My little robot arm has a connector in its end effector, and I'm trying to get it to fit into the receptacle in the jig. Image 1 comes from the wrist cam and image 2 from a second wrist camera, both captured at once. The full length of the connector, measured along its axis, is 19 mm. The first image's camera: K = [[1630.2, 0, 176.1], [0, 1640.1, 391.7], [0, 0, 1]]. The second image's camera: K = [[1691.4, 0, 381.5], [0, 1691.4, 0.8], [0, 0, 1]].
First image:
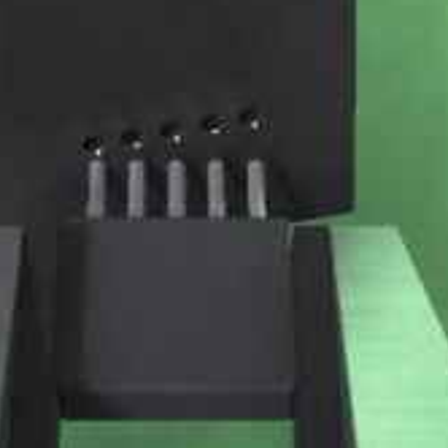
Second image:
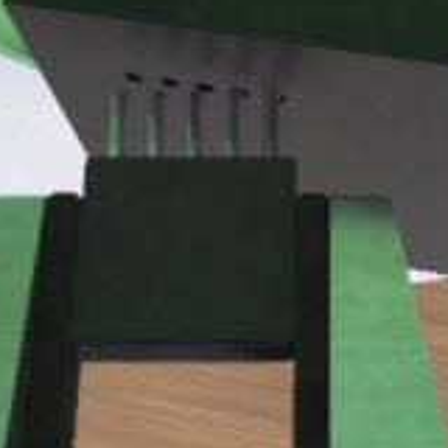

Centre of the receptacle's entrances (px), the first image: (171, 131)
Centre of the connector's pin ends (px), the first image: (176, 165)
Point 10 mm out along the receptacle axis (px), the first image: (201, 237)
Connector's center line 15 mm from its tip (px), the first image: (176, 356)
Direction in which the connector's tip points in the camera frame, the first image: [0.00, -0.83, 0.56]
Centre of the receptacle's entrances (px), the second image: (203, 87)
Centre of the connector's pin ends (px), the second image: (196, 93)
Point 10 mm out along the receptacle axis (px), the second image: (171, 224)
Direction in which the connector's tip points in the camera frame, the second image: [-0.01, -0.84, 0.54]
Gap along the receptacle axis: 1.2 mm
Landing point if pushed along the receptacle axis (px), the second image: (200, 77)
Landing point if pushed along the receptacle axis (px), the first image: (173, 154)

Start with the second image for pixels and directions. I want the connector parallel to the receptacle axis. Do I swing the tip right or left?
Right

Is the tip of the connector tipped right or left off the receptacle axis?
Left

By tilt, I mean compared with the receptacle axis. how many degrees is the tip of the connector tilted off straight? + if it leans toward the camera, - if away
-9°

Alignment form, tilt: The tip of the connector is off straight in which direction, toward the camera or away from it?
The tip is off straight by 9° away from the camera.

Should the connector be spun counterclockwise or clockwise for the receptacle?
Counterclockwise

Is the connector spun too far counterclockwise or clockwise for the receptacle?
Clockwise

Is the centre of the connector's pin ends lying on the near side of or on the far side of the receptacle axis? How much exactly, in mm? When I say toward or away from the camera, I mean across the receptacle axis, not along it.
Near side, 1.8 mm

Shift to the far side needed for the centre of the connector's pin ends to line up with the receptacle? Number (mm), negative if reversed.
1.8
